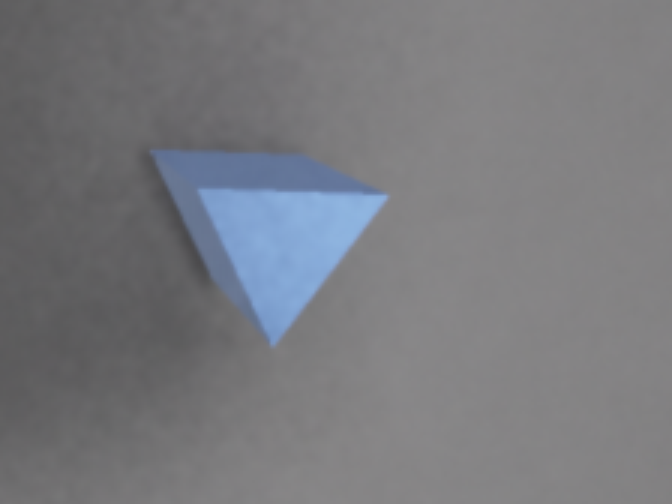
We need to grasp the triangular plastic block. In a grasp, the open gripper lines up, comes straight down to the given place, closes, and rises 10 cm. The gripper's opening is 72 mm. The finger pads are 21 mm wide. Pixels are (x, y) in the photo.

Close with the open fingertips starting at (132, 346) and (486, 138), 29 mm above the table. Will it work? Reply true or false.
true
